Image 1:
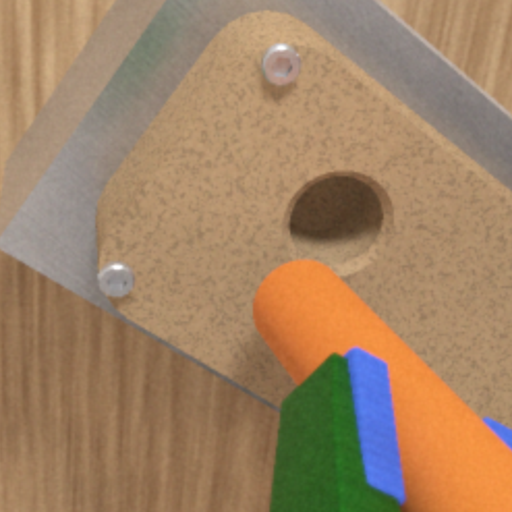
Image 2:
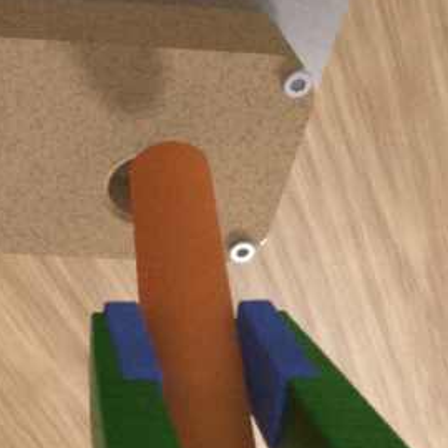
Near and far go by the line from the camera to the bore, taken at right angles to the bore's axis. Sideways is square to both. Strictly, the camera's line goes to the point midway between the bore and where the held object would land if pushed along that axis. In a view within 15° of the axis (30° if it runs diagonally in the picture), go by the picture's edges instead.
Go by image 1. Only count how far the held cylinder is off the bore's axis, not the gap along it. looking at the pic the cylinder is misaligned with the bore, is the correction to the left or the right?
to the right

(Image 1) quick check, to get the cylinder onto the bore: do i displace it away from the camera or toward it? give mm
toward the camera, 5.1 mm

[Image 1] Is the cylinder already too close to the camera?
No

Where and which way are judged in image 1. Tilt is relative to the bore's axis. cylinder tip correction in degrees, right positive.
10
